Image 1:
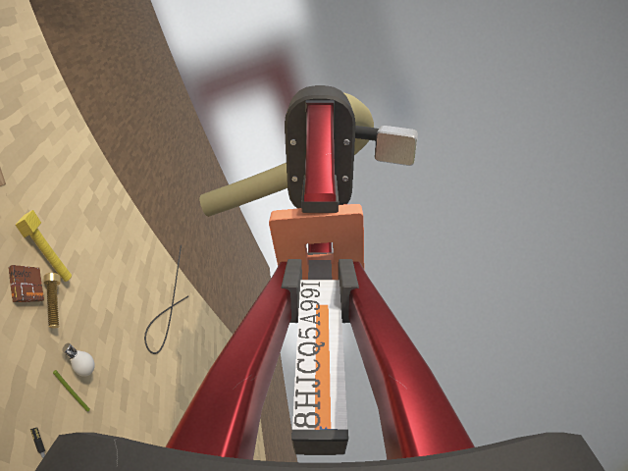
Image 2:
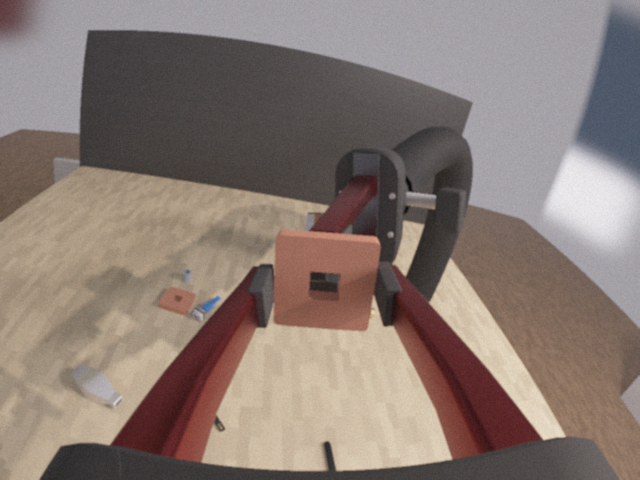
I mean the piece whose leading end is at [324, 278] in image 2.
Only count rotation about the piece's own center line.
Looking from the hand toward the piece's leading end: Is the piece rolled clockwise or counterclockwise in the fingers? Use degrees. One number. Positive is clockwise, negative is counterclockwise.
+5
